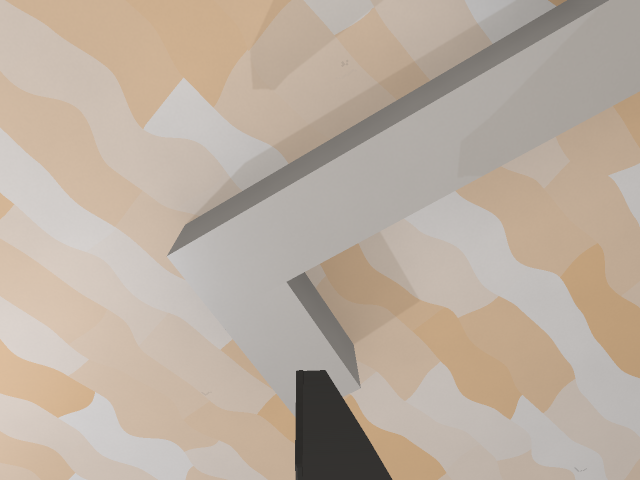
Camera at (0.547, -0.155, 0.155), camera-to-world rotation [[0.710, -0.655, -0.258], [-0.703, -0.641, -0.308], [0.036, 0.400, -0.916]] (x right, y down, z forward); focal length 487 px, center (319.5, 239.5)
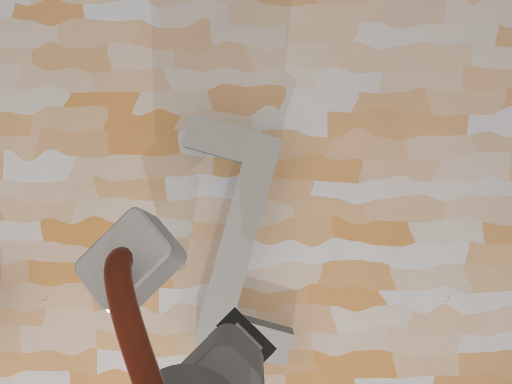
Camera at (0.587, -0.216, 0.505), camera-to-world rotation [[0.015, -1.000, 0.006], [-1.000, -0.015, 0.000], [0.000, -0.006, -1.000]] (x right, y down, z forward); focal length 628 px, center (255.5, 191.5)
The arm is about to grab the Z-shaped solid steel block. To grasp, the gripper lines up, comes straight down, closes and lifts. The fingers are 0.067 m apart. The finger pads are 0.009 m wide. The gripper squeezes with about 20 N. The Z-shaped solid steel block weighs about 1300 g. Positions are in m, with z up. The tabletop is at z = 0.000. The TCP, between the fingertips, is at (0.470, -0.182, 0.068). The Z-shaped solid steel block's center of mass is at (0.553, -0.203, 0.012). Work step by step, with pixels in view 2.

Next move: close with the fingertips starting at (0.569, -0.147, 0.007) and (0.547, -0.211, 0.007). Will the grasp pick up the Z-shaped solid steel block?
Open fingertips: (168, 217) and (247, 246)
Their height above the table: 0.007 m
Way in: a finger hits the Z-shaped solid steel block at (247, 253).
Answer: No.
